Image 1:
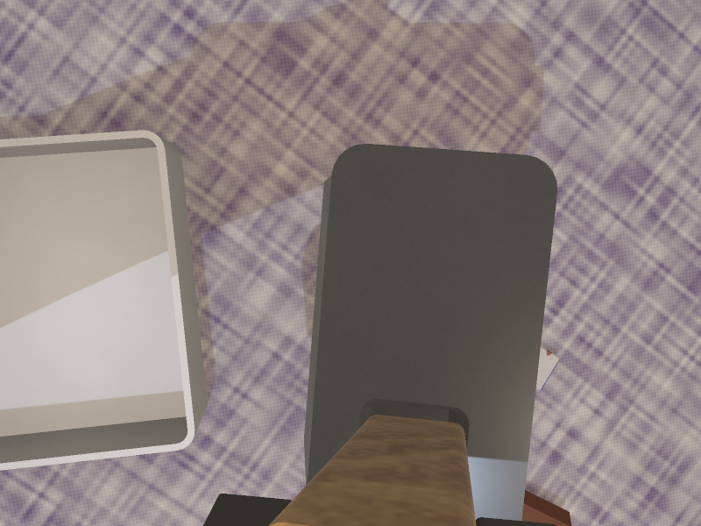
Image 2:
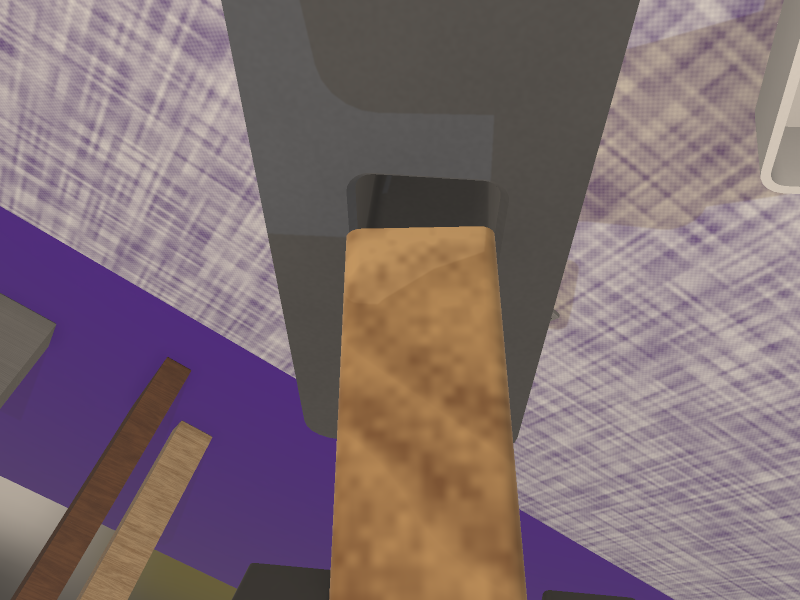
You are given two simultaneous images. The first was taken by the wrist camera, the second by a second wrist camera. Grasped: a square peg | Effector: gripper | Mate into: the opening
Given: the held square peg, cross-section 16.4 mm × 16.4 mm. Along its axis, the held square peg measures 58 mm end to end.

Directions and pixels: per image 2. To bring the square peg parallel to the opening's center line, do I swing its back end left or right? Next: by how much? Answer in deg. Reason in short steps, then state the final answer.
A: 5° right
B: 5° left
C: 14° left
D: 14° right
Tip at (420, 269)
30 mm back along its center line: (425, 529)
If it were straight, that would be at (398, 511)
The difference has a component of 29.9 px right
At about 10.72 px/mm, that's 29.9 / 10.72 = 2.8 mm
Its back end leans asin(2.8 / 30) = 5° that way, so its tip points left
Answer: B
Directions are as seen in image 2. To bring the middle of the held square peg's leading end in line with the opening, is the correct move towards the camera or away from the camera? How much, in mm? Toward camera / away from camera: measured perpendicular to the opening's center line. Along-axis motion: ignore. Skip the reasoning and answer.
0.0 mm
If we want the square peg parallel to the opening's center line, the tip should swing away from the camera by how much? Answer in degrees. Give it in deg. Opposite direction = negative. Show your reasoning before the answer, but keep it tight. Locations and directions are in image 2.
If it were straight, the square peg would be seen about 47° from end-on
It's seen about 57° from end-on
Its back end leans 57 - 47 = 10° away from the camera, so its tip points towards the camera
Answer: +10
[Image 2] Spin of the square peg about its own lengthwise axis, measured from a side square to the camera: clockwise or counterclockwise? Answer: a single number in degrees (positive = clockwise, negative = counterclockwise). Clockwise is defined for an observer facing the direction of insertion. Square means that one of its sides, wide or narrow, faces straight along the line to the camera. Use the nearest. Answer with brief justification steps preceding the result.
Across its tip, its midline runs from (351, 270) to (489, 267)
Square to the camera, that would run from (351, 270) to (489, 267)
So it's rolled about 0°
Answer: 0
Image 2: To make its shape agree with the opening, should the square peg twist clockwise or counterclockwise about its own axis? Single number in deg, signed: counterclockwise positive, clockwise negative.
-2
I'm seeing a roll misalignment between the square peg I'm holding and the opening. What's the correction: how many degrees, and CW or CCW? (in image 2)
2° CW
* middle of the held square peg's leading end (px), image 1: (412, 468)
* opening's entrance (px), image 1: (410, 455)
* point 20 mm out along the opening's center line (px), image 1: (411, 510)
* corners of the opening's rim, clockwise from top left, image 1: (366, 402), (464, 413), (455, 508), (358, 496)
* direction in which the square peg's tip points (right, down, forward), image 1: [0.17, 0.11, 0.98]
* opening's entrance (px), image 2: (425, 236)
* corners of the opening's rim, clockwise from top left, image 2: (353, 178), (503, 187), (487, 287), (359, 278)
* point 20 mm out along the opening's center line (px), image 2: (413, 369)
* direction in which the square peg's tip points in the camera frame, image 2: [0.00, -0.86, 0.51]
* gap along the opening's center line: 5.5 mm
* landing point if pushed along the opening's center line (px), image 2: (423, 236)
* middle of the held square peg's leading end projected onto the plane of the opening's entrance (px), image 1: (412, 455)
